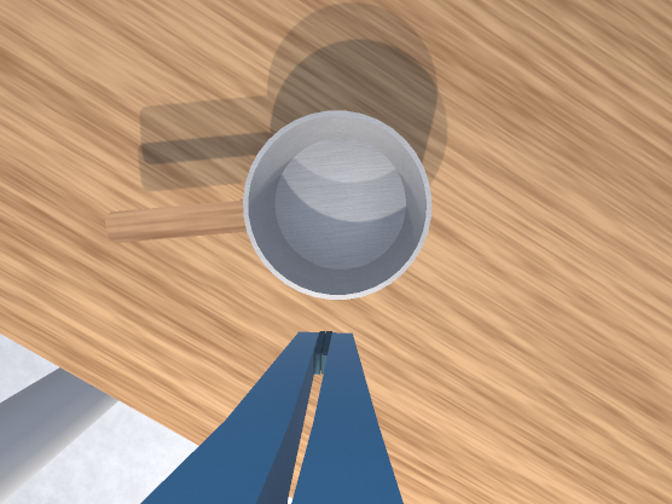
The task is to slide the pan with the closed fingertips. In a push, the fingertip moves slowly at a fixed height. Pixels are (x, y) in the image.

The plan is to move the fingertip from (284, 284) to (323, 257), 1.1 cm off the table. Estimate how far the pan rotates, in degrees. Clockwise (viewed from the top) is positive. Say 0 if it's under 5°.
-19
